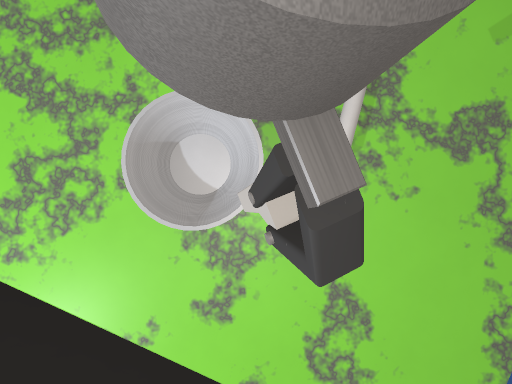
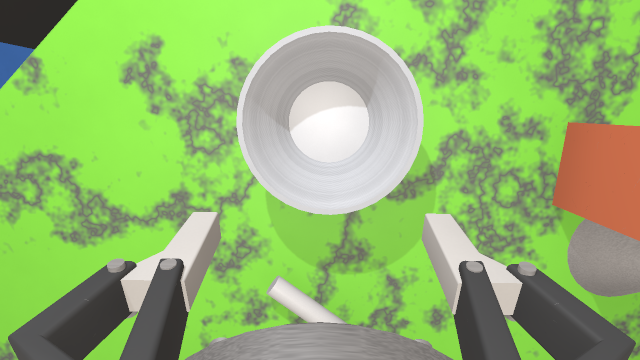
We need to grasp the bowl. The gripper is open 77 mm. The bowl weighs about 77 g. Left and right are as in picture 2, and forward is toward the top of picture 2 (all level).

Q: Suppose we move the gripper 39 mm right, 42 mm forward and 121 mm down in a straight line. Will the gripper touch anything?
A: No.
